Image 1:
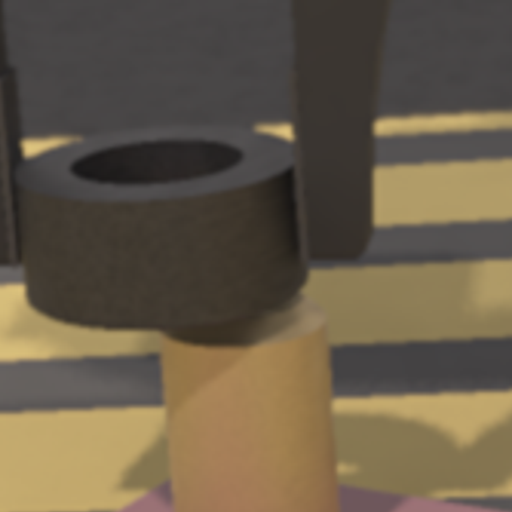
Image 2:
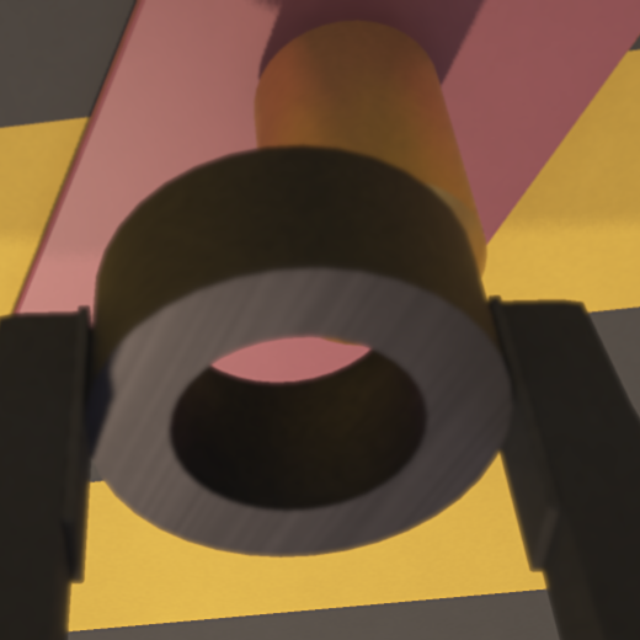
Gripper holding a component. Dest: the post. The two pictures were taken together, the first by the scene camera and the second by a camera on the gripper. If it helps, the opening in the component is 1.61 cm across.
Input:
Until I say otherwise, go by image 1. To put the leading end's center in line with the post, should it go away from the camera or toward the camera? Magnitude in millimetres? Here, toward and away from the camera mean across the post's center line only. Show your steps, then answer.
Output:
Image 1: leading end at (166,287), post at (240,300)
Image 2: leading end at (284,301), post at (380,285)
Let g be the gap along the axis, d the offset away from image 1's camera, and s the offset to the right in image 1
s ≈ -6.7 mm
In image 1 it looks 1.7 mm out along the axis: 0.95 g + 0.3 d = 1.7
In image 2 it looks -0.2 mm out along the axis: 0.67 g - 0.74 d + 0.02 s = -0.2
Solving: g = 1.4 mm, d = 1.3 mm
Final answer: 1.3 mm toward
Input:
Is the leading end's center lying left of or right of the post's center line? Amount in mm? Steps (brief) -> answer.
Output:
Leading end at (166,287), post at (240,300)
Gap along the axis ≈ 1.4 mm
Pushed straight on, it lands at (168,301)
Its miss has a component of 72.5 px left
Scale that way ≈ 10.85 px/mm
Offset = 72.5 / 10.85 = 6.7 mm
Final answer: 6.7 mm left
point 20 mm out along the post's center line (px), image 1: (224,89)
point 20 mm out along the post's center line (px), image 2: (423,511)
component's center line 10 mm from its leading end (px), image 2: (295,406)
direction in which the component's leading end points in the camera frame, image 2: [-0.02, -0.70, 0.72]
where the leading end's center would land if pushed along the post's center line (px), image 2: (283,287)
